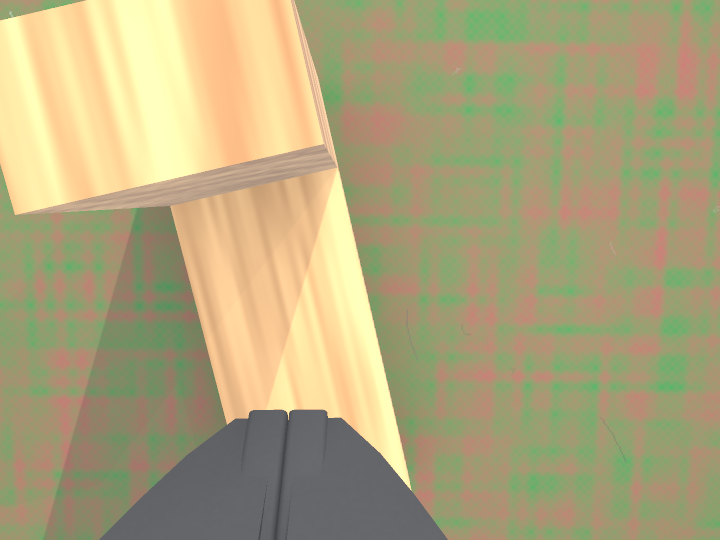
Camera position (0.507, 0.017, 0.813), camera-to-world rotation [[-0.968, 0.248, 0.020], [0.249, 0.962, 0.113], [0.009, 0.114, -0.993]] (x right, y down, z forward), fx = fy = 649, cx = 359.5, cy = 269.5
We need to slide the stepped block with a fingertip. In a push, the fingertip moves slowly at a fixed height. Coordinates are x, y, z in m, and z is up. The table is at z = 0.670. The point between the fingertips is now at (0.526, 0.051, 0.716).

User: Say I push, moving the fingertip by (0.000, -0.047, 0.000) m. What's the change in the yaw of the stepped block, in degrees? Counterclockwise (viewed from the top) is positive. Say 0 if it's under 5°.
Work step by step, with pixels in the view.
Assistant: The push goes from (291, 442) to (207, 145).
In the view, it goes mostly up.
The center of mass is at (253, 226). Projected to the push's height, it's at (231, 233).
The push's line passes through the center of mass.
Pushing up, through the center of mass, slides it with almost no turn.
Answer: 0
